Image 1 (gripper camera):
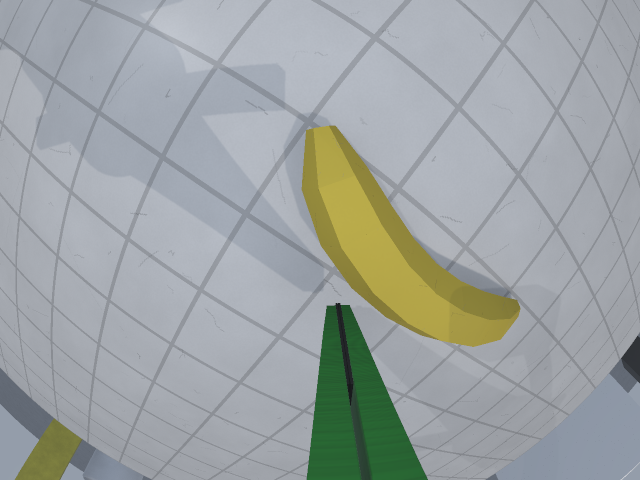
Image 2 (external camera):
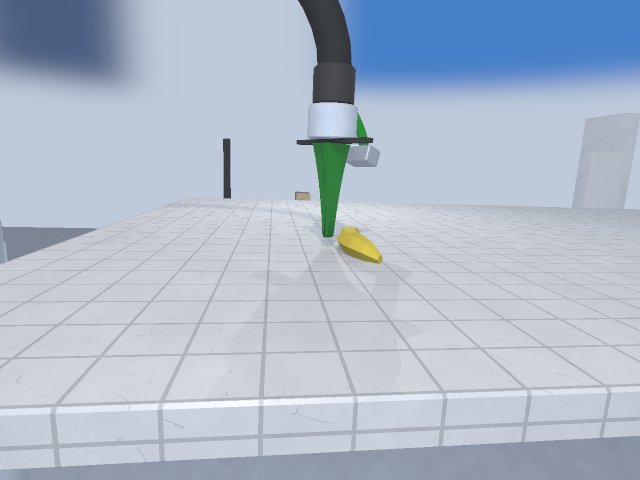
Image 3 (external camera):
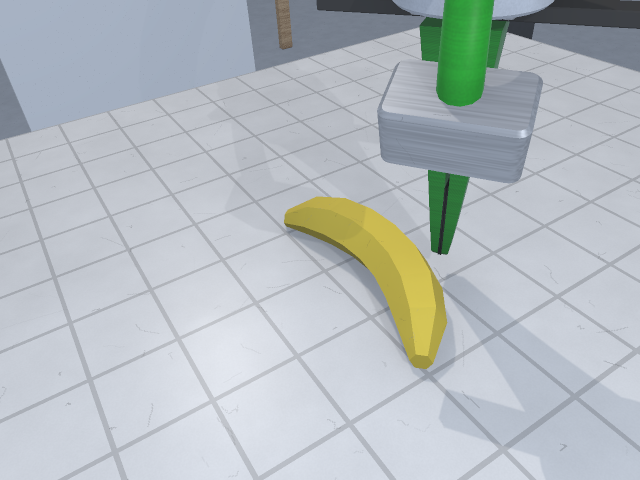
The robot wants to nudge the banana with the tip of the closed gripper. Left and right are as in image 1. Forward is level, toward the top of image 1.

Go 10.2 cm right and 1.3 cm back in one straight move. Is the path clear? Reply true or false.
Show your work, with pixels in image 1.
Path of the gripper's tip: (337, 315) to (525, 318)
Height above the table: 1.4 cm to 1.4 cm
After 1.2 cm, a finger hits the banana at (378, 307).
Answer: false
